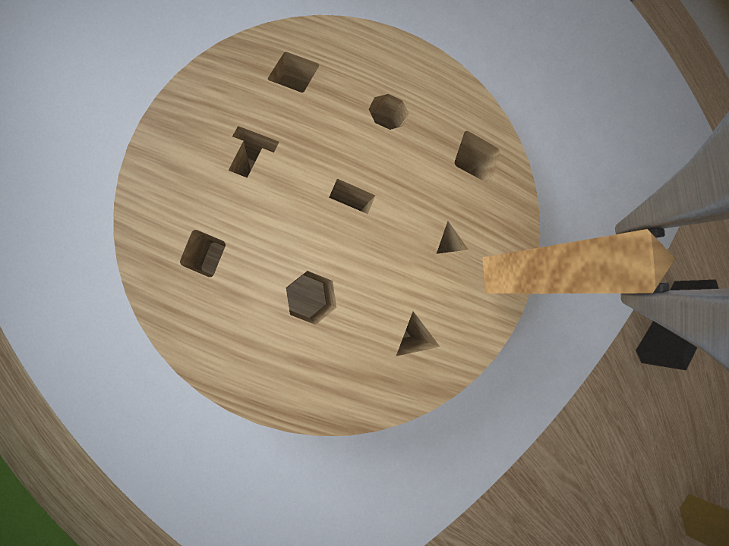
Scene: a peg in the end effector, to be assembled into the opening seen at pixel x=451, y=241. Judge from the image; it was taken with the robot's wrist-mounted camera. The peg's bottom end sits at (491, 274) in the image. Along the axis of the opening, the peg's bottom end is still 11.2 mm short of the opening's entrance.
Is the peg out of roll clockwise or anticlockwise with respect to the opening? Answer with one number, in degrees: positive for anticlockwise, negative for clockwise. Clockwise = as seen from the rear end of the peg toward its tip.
26
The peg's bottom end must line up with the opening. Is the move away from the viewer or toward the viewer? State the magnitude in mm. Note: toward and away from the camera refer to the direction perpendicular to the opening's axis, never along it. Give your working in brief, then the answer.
Tip at (491, 274), opening at (451, 241)
Gap along the axis ≈ 11.2 mm
Pushed straight in, it lands at (478, 275)
Its miss has a component of 21.0 px away from the viewer
Scale that way ≈ 1.98 px/mm
Offset = 21.0 / 1.98 = 10.6 mm
Answer: 10.6 mm toward
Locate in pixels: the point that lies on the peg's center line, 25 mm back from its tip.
(527, 271)
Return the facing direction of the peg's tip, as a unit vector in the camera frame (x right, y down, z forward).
[-0.22, 0.03, 0.97]
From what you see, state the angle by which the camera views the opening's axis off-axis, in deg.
27
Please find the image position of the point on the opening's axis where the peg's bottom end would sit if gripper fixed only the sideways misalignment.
(462, 237)
